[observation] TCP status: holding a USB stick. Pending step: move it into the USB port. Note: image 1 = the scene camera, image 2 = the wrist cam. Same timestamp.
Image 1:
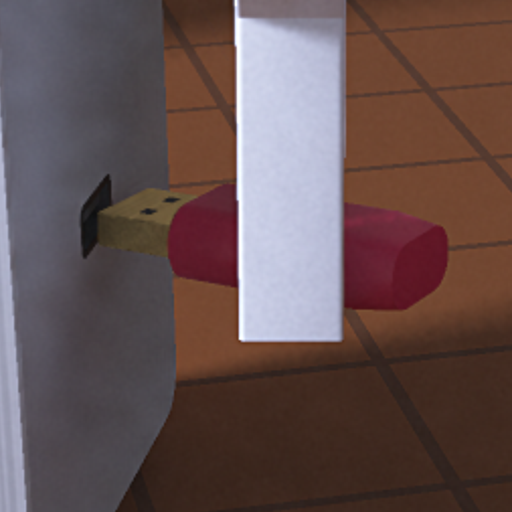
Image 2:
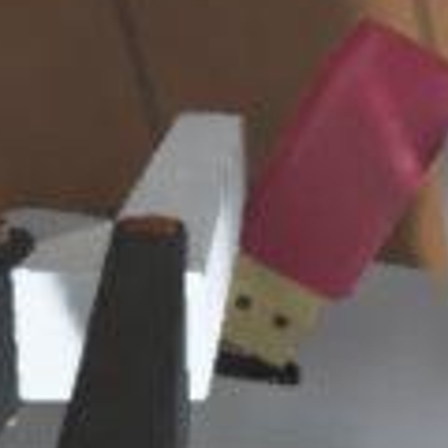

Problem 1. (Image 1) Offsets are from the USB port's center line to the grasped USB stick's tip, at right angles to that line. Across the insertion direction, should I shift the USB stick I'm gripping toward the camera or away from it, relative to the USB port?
I should shift it toward the camera.
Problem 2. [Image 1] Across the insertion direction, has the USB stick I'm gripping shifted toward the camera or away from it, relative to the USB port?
It has shifted away from the camera.
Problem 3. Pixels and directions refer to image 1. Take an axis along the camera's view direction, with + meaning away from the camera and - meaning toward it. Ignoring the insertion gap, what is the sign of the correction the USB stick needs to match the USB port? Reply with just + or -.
-
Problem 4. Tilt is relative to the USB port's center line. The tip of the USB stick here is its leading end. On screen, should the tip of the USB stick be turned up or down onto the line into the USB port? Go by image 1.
down
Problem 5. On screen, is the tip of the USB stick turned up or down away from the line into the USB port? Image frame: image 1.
up
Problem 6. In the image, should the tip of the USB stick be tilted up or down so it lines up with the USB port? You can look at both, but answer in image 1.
down
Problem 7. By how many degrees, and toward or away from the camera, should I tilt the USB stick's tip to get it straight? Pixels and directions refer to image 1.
19 degrees, toward the camera.
